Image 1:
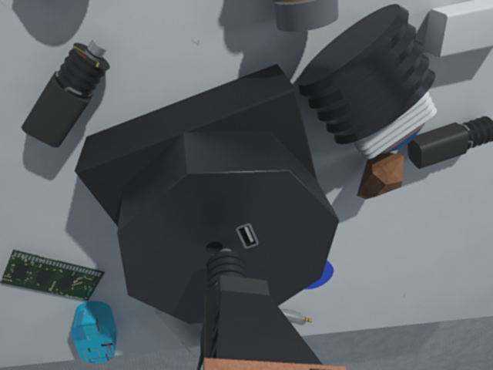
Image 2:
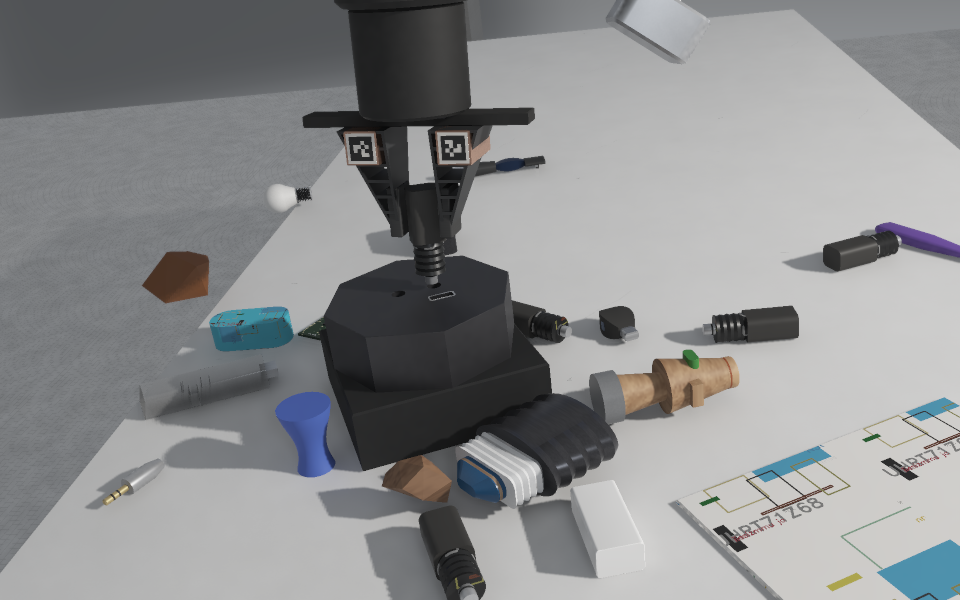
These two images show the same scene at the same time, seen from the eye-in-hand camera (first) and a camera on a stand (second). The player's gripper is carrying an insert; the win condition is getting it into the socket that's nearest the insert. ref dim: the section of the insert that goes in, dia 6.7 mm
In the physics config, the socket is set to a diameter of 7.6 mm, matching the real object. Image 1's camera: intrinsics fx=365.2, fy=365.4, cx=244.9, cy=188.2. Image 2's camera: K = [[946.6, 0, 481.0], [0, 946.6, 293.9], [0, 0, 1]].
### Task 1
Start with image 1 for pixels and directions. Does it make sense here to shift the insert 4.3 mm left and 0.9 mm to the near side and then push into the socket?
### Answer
Not yet. Swing the insert's back end 4° right and 3° to the far side, pivoting on its tip. Then make that move, and guide it straight in.
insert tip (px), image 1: x=225, y=254
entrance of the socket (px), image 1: x=214, y=248
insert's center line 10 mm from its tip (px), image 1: x=226, y=271
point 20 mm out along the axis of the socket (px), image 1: x=219, y=285
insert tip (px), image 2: x=431, y=282
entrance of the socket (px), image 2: x=434, y=285
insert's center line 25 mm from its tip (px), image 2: x=427, y=237
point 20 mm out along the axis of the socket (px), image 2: x=428, y=250
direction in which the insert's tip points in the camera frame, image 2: [0.07, 0.93, 0.35]
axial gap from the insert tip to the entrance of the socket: 3.8 mm
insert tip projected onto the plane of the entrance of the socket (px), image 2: x=432, y=288
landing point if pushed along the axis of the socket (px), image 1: x=224, y=247
